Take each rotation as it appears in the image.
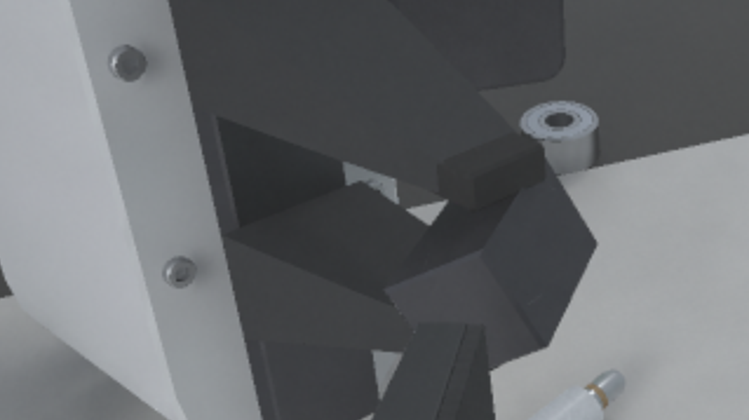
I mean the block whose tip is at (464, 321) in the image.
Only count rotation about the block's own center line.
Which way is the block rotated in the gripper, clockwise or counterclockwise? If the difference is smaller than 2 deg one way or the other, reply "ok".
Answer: counterclockwise
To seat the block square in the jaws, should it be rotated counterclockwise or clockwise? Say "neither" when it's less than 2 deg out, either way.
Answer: clockwise
